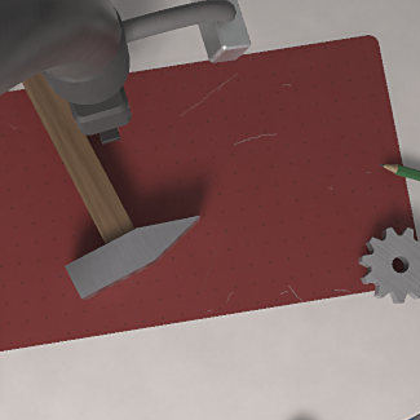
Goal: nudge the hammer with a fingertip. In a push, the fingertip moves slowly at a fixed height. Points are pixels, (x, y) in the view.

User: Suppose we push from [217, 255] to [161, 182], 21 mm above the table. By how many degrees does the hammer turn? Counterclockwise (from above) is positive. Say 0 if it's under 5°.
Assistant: 34
